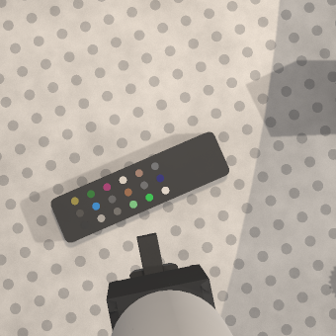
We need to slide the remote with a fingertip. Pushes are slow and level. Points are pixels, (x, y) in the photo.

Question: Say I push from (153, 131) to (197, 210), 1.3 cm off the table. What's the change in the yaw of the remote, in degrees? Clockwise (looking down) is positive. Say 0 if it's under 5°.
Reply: 42
